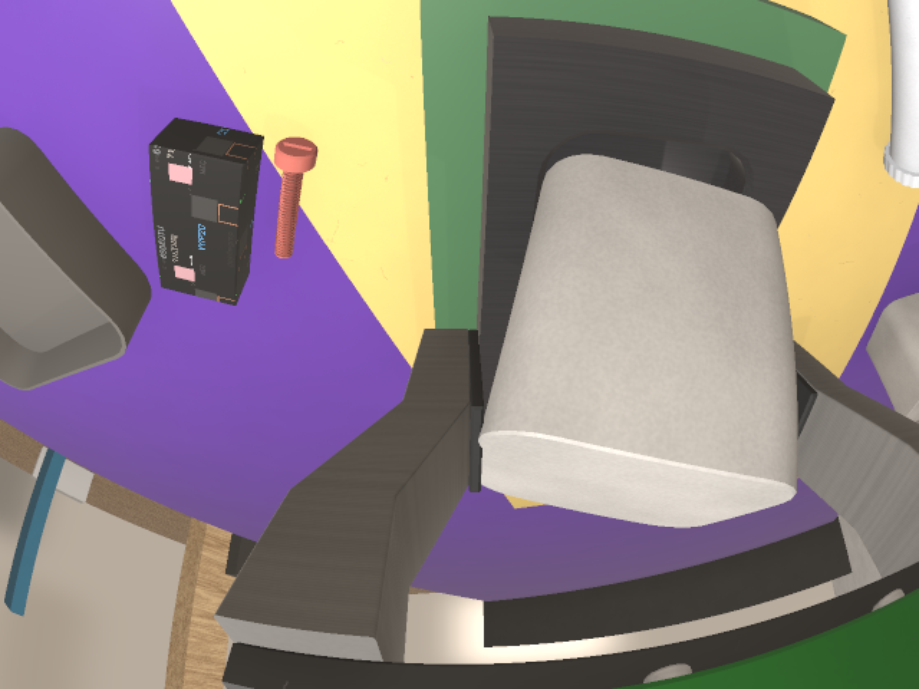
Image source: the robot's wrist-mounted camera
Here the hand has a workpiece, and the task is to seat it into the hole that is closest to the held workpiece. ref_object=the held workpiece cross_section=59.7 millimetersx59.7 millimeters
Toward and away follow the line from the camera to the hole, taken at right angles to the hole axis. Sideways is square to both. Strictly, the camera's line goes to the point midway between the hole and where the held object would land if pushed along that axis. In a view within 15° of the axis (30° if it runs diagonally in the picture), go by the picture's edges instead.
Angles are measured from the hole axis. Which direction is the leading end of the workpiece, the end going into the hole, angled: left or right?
right
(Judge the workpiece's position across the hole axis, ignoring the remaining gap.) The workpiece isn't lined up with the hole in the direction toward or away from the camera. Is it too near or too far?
Too near
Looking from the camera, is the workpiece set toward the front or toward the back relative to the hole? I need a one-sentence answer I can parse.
It is set toward the front.
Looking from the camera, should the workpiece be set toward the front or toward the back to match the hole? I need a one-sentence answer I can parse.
It should be set toward the back.
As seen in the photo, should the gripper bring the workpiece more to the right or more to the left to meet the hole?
It should bring it more to the right.
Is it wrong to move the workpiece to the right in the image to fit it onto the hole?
No
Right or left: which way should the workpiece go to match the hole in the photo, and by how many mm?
Right, 1.2 mm
